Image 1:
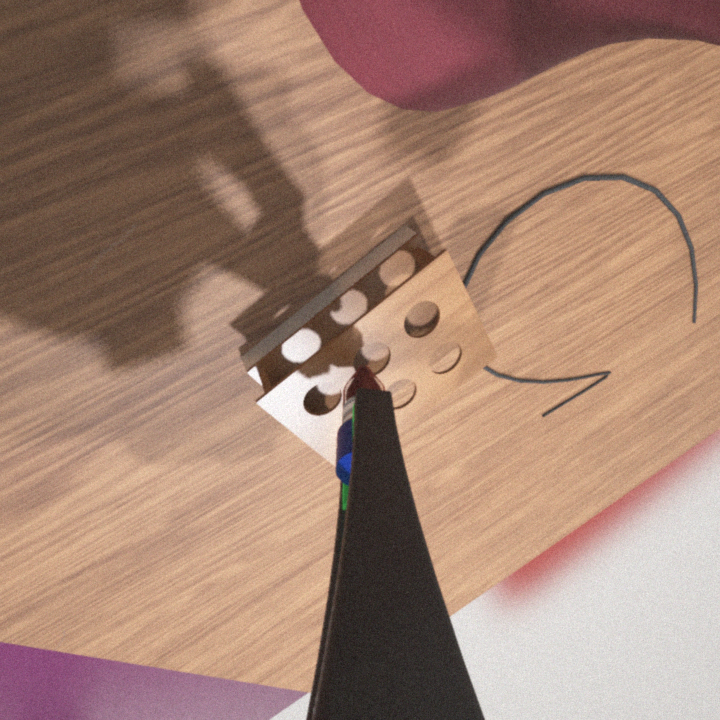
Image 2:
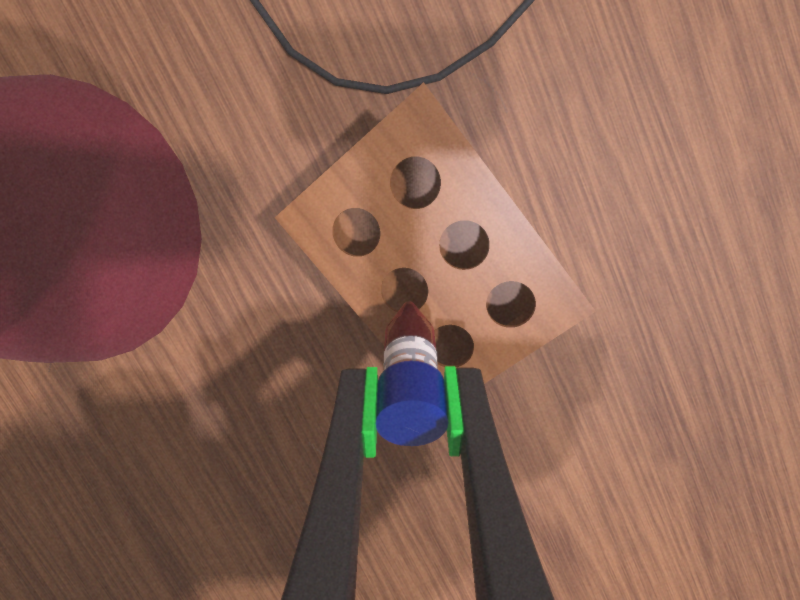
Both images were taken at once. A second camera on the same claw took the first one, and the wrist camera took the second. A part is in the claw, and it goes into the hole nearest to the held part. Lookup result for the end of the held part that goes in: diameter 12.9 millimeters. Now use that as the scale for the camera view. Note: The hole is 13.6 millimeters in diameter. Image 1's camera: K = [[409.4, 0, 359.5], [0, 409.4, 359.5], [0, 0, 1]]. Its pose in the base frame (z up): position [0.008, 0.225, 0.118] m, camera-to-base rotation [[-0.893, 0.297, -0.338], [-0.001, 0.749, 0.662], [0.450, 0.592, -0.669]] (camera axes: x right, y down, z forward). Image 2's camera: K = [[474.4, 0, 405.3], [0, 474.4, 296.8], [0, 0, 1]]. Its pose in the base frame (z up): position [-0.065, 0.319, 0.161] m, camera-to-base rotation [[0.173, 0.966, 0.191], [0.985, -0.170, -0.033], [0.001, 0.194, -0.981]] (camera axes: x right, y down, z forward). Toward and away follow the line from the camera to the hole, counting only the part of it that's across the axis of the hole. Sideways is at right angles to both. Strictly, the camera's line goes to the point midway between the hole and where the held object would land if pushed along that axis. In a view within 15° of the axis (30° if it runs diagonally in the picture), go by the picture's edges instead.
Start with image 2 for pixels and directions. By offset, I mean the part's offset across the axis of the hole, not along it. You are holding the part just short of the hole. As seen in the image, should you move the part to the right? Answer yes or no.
No

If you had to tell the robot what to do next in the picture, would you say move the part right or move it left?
I'd say move it left.

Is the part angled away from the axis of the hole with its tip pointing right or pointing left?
left

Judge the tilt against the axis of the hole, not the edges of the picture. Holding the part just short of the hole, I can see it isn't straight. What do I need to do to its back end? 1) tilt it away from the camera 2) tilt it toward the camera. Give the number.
2

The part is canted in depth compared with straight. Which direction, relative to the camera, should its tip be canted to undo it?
Away from the camera

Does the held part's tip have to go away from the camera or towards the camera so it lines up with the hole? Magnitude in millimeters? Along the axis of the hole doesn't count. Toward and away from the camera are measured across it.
towards, 2.9 mm
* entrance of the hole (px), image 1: (372, 359)
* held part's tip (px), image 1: (363, 368)
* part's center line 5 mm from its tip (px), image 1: (363, 378)
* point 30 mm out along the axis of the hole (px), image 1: (415, 414)
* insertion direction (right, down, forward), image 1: [-0.37, -0.50, 0.78]
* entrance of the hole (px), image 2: (404, 290)
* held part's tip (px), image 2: (409, 305)
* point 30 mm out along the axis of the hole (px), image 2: (387, 328)
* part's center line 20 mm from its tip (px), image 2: (410, 356)
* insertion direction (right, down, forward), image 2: [0.12, -0.29, 0.95]
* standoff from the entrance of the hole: 2.0 mm
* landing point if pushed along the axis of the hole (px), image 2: (409, 303)
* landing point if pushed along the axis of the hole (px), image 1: (361, 365)
